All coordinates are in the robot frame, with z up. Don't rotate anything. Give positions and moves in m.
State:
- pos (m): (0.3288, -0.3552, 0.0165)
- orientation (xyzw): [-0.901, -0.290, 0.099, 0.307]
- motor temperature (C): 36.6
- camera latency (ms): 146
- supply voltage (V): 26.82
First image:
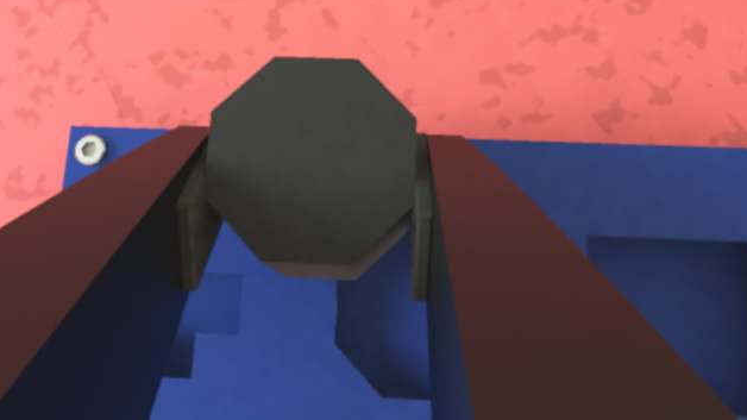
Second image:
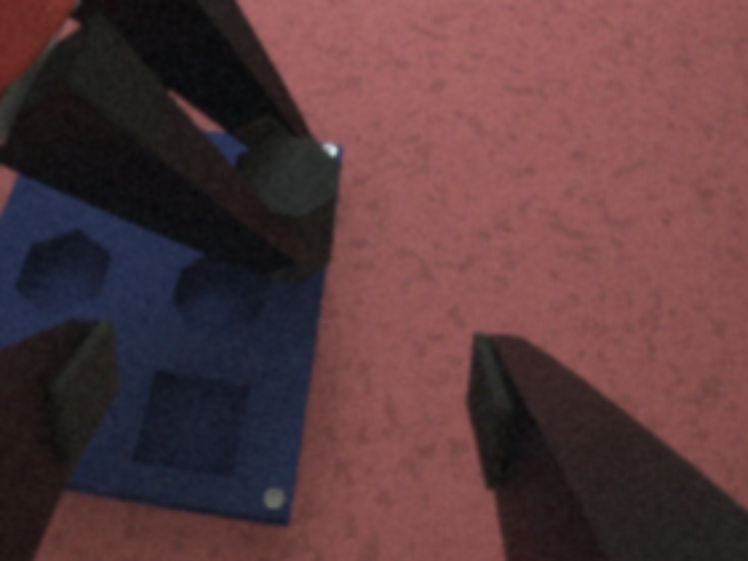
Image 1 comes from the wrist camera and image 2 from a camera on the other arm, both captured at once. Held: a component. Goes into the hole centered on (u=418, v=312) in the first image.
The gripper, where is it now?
(0.3288, -0.3552, 0.0165)
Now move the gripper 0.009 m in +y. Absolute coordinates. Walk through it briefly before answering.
Now at (0.3288, -0.3552, 0.0165)
Move by (0.0000, 0.0090, 0.0000)
x: 0.3288 + 0.0000 = 0.3288
y: -0.3552 + 0.0090 = -0.3462
z: 0.0165 + 0.0000 = 0.0165
Answer: (0.3288, -0.3462, 0.0165)
